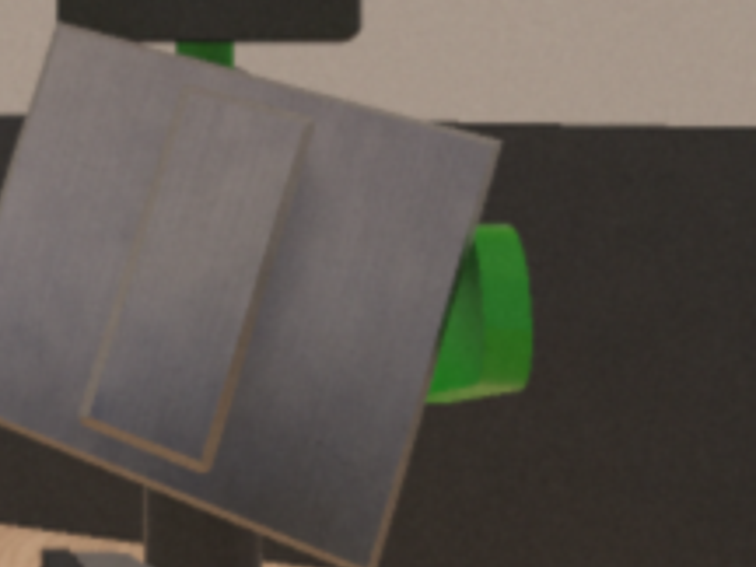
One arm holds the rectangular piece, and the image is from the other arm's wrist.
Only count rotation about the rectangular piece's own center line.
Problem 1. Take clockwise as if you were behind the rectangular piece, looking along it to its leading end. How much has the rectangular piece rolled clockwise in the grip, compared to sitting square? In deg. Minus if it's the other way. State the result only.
-17

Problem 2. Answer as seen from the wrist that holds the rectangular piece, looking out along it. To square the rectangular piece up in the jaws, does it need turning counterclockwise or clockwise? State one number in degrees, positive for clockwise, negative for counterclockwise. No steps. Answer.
+17

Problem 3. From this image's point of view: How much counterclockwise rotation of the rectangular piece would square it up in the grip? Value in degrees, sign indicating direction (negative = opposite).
+17

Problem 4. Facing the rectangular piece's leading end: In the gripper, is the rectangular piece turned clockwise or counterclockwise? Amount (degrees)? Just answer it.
17° clockwise
